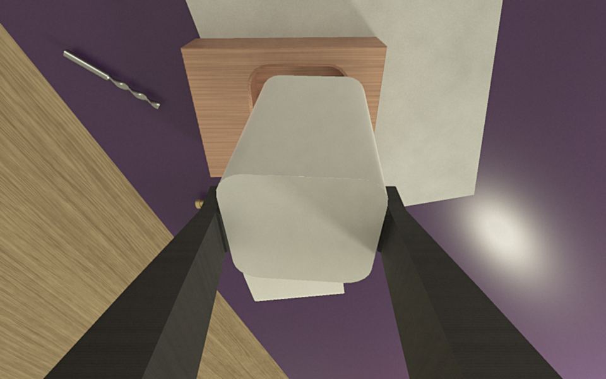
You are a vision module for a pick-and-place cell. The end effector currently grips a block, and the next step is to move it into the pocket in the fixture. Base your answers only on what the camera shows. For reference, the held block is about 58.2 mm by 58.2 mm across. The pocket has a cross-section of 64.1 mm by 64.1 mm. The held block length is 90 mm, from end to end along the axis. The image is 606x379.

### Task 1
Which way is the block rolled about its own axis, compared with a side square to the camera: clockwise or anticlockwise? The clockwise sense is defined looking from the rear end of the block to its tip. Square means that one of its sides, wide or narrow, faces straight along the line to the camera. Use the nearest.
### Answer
anticlockwise
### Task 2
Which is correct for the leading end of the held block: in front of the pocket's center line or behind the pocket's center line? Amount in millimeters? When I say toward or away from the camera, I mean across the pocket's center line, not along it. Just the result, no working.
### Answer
5.8 mm in front
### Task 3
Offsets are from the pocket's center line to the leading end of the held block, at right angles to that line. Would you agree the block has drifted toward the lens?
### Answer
Yes
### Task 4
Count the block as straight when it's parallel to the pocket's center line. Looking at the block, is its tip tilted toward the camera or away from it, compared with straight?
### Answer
toward
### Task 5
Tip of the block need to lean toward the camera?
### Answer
No
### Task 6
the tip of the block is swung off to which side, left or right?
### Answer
right
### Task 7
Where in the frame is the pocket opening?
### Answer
(299, 115)
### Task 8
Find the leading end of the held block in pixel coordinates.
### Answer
(312, 124)
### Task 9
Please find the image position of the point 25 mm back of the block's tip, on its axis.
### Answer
(310, 146)
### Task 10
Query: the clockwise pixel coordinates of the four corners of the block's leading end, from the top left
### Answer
(260, 74), (366, 77), (354, 164), (268, 161)
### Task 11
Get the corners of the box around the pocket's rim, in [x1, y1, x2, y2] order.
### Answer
[247, 66, 348, 155]
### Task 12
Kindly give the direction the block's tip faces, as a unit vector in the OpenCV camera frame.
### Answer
[0.07, -0.65, 0.76]
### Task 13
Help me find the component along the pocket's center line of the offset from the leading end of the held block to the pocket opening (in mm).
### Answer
28.2
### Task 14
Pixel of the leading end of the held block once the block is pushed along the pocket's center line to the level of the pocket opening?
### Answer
(311, 107)
